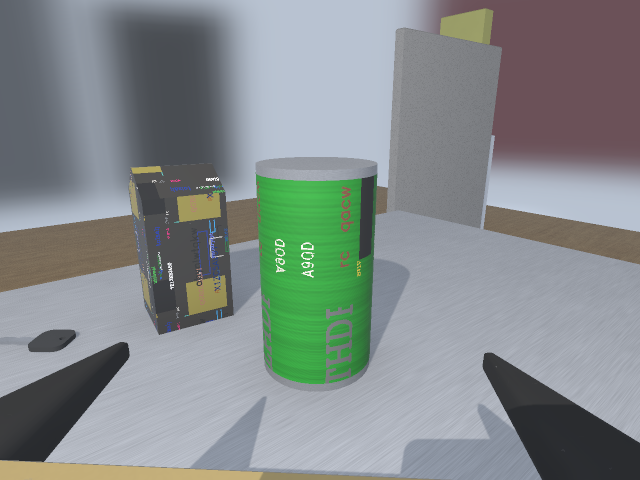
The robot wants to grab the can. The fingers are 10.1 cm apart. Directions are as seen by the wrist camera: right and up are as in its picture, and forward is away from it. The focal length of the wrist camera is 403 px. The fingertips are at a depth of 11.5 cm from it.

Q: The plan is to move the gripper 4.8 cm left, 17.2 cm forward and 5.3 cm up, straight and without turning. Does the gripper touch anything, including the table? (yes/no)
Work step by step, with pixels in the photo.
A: Path of the gripper's tip: [302, 354] to [245, 211]
Height above the table: 8.1 cm to 8.1 cm
After 10.3 cm, a finger hits the can at [356, 251].
Answer: yes
